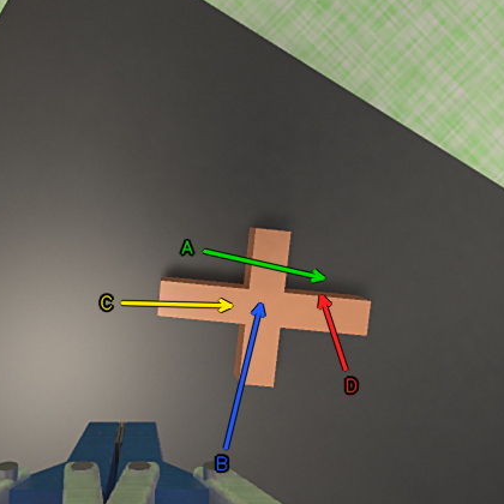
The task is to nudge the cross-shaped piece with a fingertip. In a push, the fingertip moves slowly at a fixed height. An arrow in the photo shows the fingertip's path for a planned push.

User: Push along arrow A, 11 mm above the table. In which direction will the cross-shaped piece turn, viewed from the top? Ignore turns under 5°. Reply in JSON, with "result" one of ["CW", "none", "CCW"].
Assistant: {"result": "CW"}
